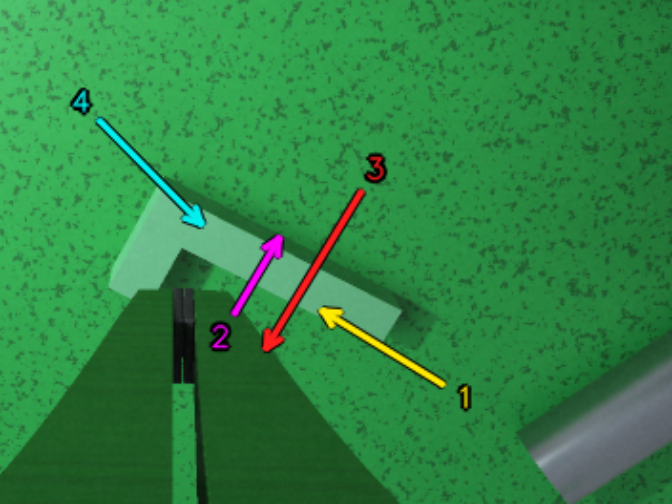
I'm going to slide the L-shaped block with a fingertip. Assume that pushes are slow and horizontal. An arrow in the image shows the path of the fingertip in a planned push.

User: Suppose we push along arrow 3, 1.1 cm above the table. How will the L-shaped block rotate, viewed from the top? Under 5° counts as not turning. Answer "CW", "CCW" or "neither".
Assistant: CW
